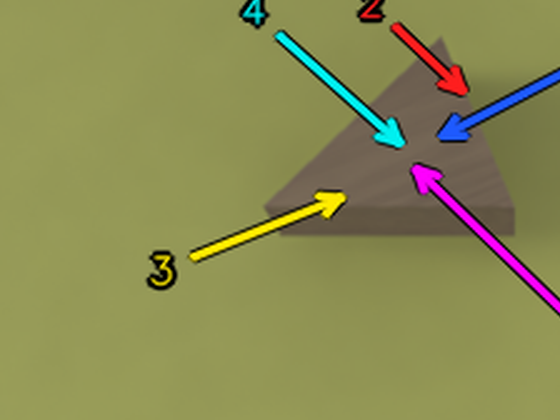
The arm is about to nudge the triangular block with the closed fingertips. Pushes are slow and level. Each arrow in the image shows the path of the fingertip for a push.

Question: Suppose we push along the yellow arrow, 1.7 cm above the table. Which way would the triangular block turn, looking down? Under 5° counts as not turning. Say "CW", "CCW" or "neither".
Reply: neither

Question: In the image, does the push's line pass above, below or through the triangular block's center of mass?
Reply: Through it

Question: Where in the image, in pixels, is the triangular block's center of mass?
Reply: (410, 166)

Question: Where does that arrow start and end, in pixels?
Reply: From (193, 257) to (340, 197)
